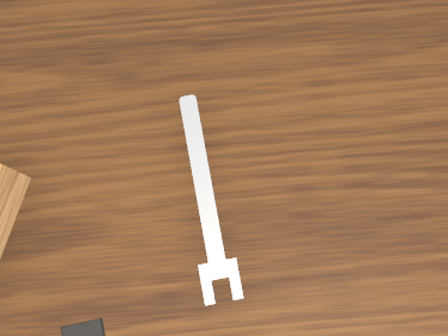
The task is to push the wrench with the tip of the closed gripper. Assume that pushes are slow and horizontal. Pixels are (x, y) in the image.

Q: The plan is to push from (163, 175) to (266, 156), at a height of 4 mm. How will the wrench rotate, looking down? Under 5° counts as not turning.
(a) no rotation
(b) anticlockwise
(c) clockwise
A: c
